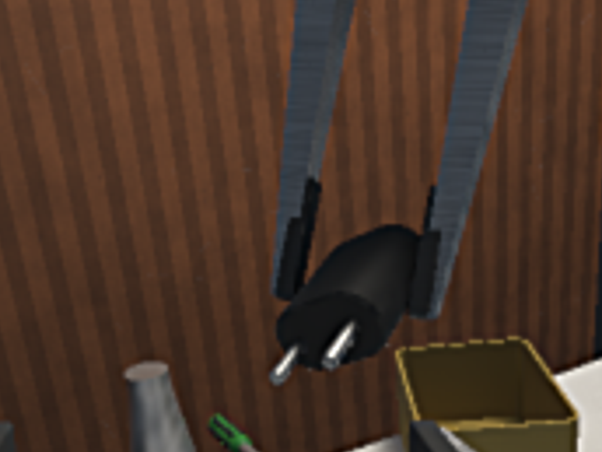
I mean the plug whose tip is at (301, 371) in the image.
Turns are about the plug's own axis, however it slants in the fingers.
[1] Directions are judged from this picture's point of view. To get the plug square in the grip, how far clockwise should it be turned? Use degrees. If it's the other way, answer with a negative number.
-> 30

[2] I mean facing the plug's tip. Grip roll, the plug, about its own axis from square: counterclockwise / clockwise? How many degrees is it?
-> Counterclockwise, 30°

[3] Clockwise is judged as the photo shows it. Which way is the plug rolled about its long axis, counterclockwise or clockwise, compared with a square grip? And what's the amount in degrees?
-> Counterclockwise, 30°
